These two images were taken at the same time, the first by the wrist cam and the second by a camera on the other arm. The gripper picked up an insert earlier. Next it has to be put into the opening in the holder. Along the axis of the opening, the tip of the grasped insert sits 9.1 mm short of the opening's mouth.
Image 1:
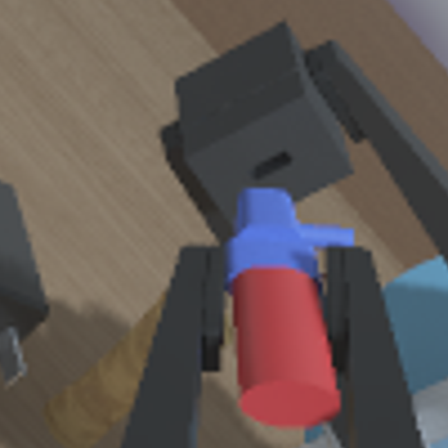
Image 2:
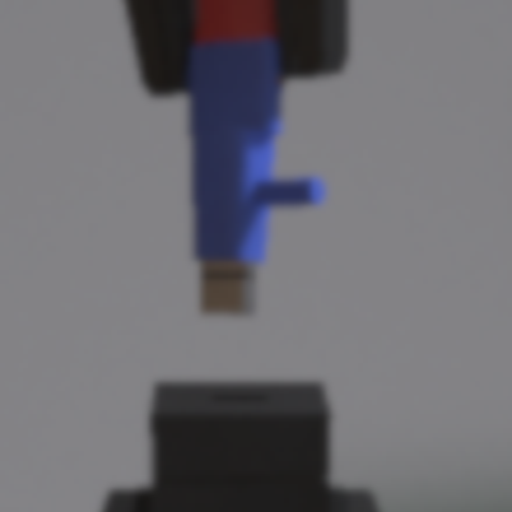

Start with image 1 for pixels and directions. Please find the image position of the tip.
(261, 194)
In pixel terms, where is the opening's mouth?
(270, 166)
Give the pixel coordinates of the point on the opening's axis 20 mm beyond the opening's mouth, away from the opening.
(287, 245)
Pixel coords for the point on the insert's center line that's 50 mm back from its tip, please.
(284, 364)
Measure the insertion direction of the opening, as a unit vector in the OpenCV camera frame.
[-0.12, -0.60, 0.79]
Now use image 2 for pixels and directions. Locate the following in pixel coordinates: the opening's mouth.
(239, 397)
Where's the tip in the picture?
(226, 314)
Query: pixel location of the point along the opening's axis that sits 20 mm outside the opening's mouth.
(238, 221)
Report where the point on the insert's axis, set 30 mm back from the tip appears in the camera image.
(236, 46)
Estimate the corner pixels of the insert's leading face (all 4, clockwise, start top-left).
(199, 314), (244, 315), (254, 315), (209, 314)
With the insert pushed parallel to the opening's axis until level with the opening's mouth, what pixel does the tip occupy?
(227, 392)
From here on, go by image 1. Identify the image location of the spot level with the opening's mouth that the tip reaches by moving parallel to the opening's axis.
(254, 159)
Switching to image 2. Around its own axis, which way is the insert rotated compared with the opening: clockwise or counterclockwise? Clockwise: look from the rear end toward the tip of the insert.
clockwise
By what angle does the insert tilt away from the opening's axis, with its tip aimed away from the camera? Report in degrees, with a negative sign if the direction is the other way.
-12
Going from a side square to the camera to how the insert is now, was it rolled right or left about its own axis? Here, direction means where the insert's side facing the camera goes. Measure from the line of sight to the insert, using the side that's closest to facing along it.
left
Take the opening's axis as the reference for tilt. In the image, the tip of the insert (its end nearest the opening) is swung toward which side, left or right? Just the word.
left
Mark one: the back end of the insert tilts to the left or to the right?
right
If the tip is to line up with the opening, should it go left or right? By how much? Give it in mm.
right, 1.4 mm
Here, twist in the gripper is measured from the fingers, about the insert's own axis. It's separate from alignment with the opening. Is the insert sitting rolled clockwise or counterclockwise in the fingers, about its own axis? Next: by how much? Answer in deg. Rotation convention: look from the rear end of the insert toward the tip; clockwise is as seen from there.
Unclear from this view: somewhere between 15° clockwise and 14° counterclockwise. I'd look again from closer, or from another side.
